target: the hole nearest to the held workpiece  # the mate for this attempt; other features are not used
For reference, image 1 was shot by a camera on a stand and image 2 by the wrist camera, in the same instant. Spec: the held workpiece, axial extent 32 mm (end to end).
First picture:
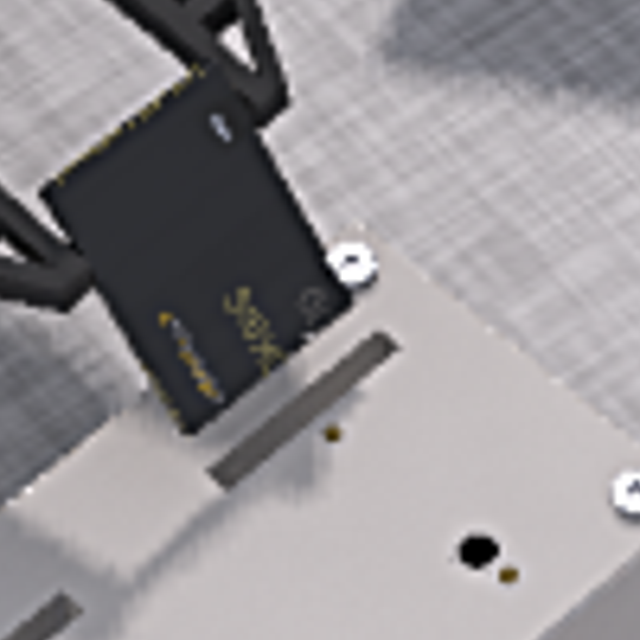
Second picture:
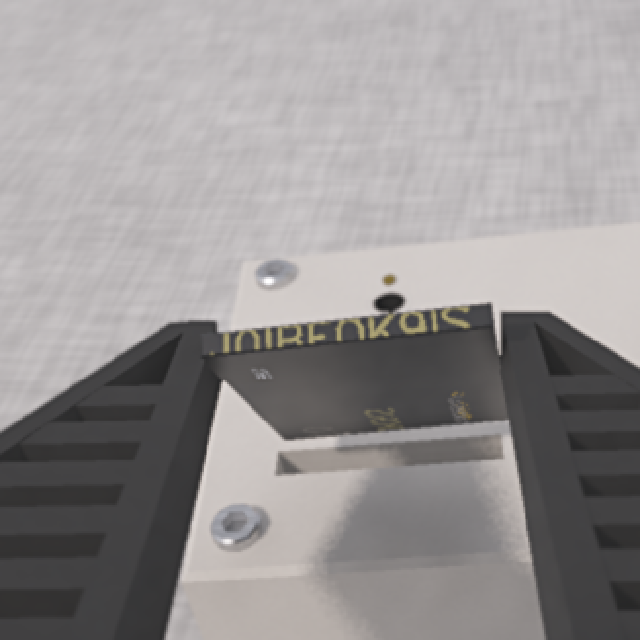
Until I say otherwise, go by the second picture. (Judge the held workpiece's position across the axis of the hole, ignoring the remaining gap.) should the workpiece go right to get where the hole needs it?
no
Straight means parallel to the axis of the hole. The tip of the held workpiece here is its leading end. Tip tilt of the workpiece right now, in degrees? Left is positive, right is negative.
-5°
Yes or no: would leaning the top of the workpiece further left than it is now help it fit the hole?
no
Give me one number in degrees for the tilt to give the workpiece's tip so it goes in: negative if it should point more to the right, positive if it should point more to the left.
+5°
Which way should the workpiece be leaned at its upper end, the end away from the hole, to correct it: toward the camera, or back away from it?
Back away from it
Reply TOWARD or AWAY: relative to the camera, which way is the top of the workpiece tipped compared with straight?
TOWARD
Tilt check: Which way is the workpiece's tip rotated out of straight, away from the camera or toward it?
The tip is rotated 31° away from the camera.
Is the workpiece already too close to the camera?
Yes
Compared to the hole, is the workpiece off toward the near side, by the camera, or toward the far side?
Toward the near side, 2.2 mm.
